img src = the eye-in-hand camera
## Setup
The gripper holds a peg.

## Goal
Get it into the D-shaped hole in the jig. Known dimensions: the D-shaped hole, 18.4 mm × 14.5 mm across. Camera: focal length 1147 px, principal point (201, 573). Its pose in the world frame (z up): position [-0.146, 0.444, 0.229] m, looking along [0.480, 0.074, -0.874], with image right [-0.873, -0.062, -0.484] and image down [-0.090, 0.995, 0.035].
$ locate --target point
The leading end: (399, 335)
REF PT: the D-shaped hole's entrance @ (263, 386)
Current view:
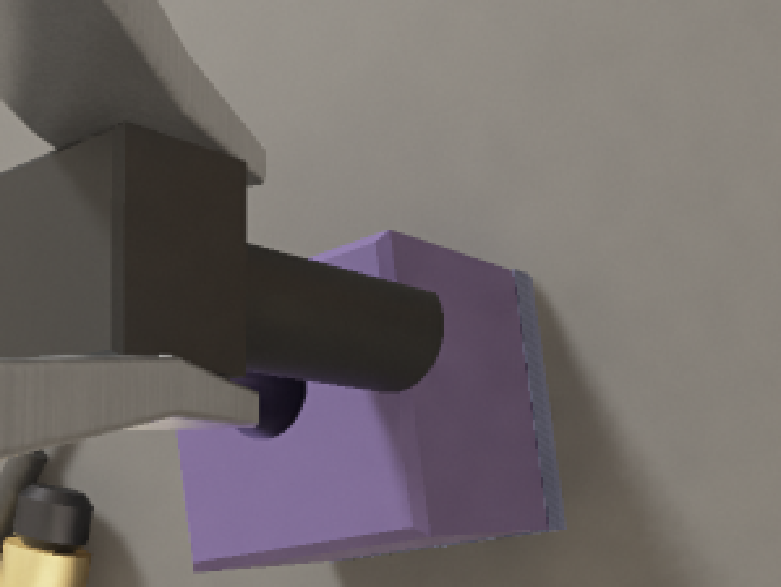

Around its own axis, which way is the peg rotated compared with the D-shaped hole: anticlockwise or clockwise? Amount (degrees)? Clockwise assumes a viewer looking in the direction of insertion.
clockwise, 8°
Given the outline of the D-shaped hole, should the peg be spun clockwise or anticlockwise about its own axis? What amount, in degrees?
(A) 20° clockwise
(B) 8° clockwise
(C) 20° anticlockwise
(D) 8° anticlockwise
D
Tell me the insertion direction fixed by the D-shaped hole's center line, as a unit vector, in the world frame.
[-0.18, -0.04, -0.98]
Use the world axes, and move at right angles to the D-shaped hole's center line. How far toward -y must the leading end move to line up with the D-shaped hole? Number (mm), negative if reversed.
-7.5
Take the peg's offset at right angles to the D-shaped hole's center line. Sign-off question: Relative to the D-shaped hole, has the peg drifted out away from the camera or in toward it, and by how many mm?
In toward the camera, 25.5 mm
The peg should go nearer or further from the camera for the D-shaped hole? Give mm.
Further, 25.5 mm.
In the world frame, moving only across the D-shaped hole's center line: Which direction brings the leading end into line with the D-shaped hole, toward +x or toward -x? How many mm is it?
+x, 26.4 mm
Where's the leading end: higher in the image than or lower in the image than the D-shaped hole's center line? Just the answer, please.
higher
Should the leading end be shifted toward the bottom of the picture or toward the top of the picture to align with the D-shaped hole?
down
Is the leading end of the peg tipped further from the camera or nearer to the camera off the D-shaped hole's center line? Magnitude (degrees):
nearer, 7°
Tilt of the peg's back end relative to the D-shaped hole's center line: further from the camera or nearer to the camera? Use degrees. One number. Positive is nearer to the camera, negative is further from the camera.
-7
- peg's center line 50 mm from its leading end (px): (156, 282)
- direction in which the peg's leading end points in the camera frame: [0.73, -0.01, 0.68]
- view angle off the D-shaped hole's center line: 37°
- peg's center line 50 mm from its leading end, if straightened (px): (191, 293)
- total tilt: 7°
